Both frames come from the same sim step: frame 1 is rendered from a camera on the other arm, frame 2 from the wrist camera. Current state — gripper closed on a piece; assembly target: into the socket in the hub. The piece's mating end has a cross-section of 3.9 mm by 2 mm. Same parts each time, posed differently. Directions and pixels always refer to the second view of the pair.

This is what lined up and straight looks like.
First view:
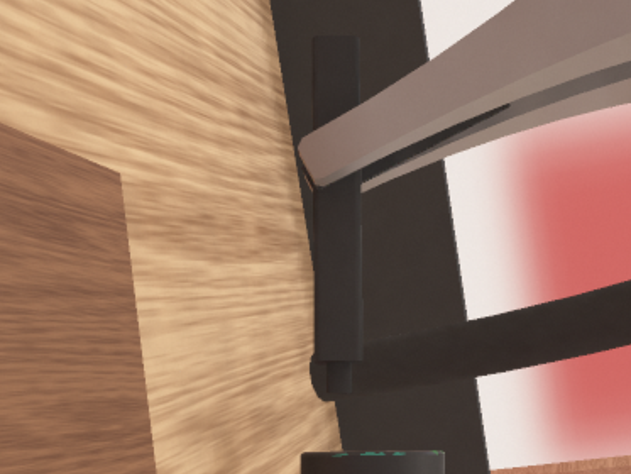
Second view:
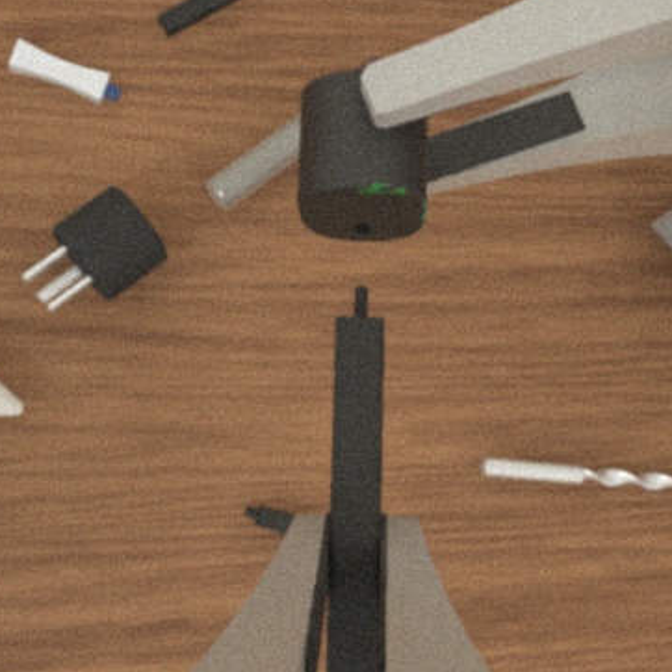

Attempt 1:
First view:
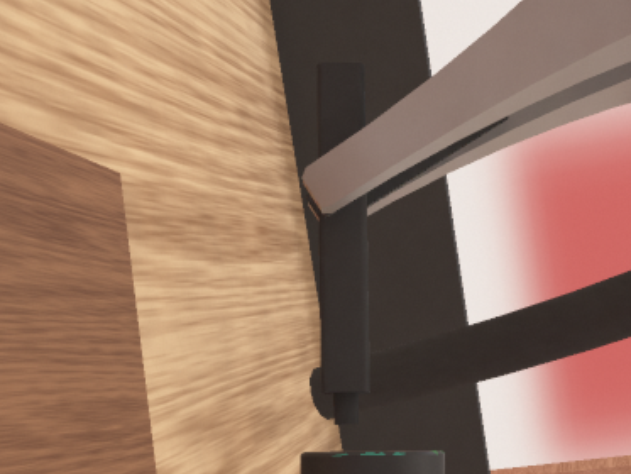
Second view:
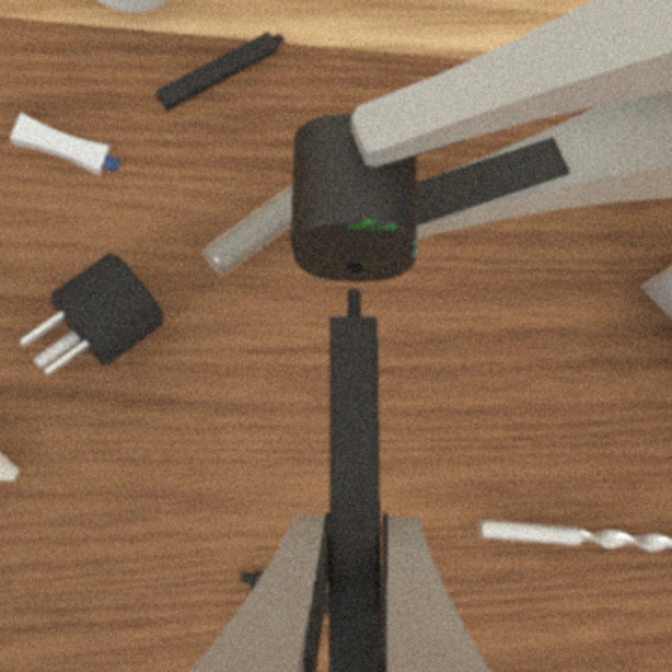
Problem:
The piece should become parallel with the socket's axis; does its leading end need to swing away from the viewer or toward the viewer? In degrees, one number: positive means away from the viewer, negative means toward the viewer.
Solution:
0

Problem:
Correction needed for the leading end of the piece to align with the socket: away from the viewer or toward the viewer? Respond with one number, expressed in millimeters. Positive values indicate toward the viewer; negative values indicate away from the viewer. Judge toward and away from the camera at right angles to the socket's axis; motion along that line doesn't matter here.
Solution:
-1.1
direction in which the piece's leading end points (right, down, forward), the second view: [-0.01, -0.96, 0.27]

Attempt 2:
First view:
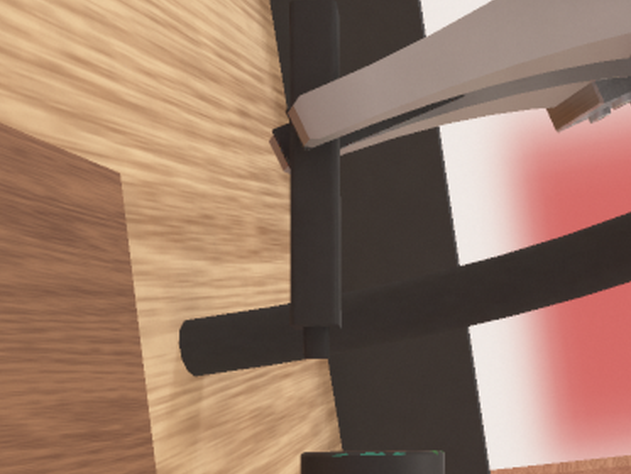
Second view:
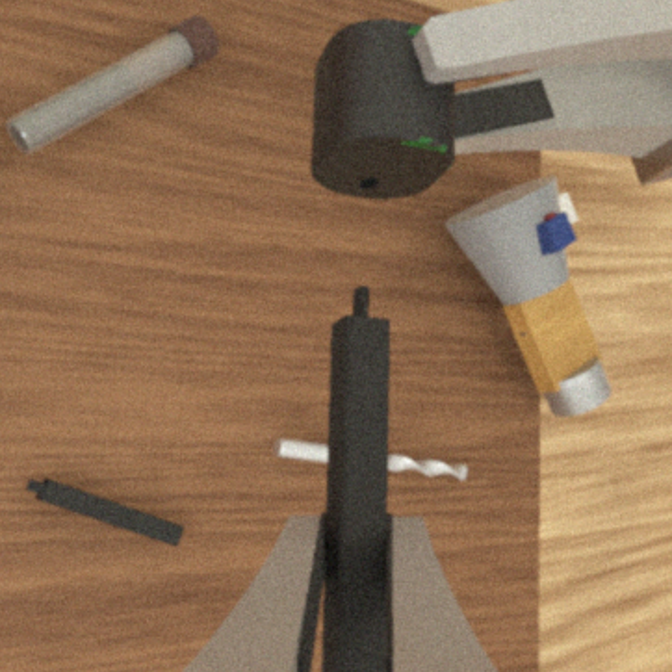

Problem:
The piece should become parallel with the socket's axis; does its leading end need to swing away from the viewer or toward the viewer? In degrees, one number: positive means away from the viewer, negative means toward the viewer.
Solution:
0

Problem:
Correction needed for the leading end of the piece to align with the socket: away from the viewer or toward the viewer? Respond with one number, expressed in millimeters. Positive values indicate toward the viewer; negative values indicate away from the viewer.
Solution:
3.5
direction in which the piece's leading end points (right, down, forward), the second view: [0.02, -0.98, 0.19]

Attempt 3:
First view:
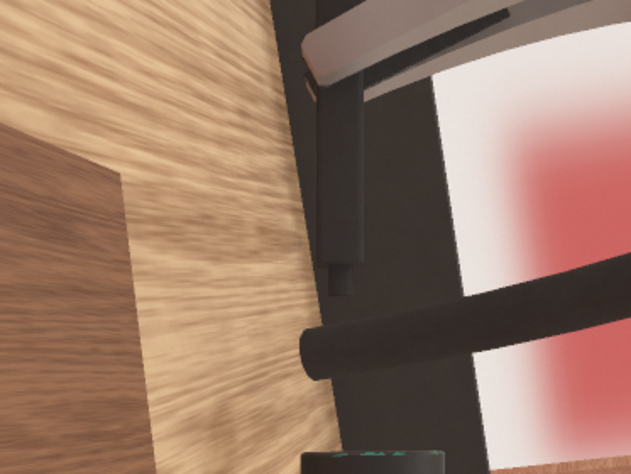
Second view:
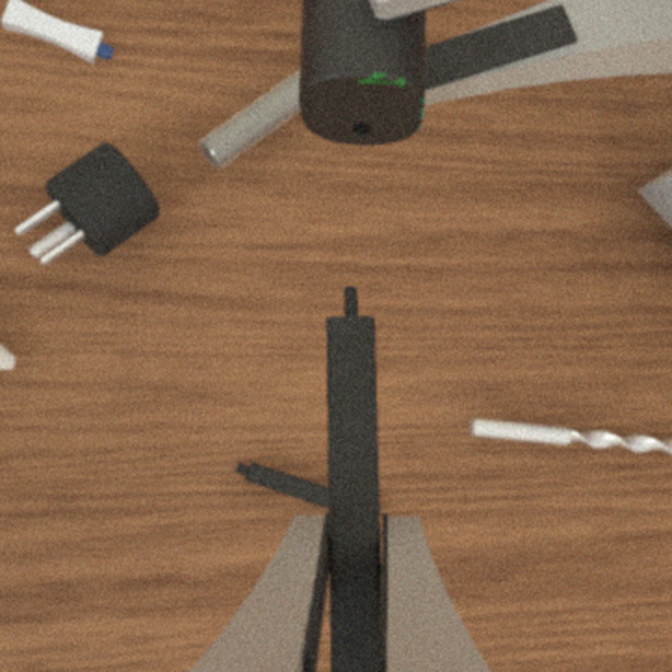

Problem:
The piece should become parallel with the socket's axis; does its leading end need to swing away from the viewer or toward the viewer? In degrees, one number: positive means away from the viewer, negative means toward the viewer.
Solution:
-1

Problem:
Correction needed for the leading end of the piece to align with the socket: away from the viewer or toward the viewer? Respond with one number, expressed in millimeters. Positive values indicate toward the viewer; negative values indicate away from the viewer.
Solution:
-0.2
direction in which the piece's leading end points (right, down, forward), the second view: [-0.03, -0.98, 0.20]

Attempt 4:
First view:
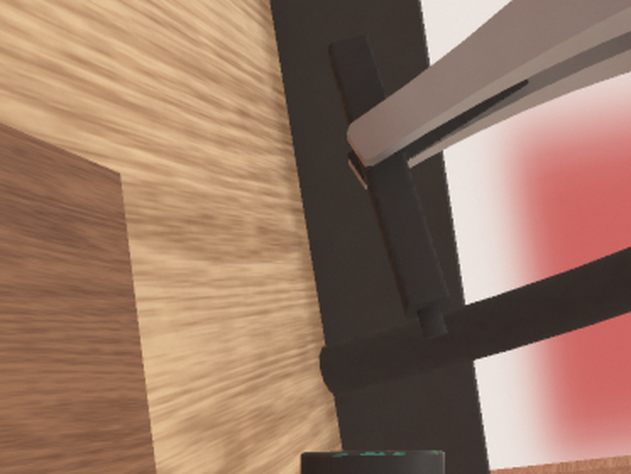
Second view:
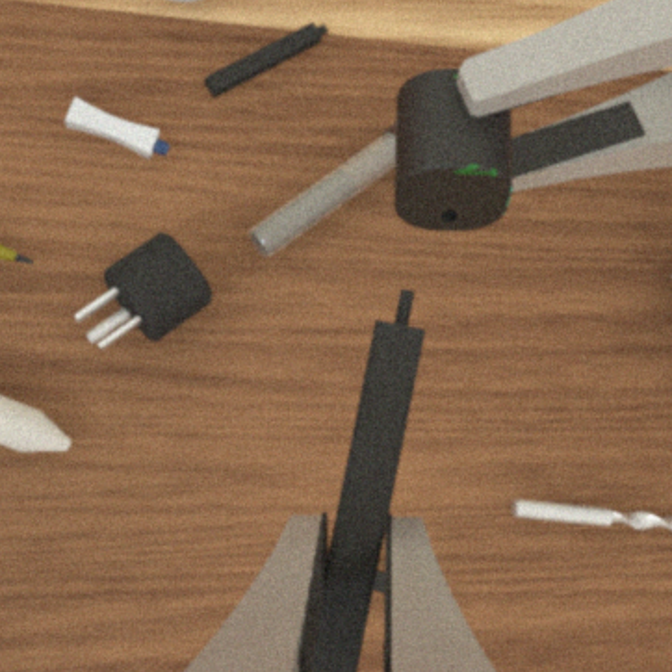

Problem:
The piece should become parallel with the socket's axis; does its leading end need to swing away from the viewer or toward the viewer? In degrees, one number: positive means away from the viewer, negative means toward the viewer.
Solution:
14

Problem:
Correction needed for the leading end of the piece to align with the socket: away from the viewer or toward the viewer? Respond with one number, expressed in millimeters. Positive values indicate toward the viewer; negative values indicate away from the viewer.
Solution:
-16.3
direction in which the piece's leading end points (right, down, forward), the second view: [0.20, -0.98, 0.02]
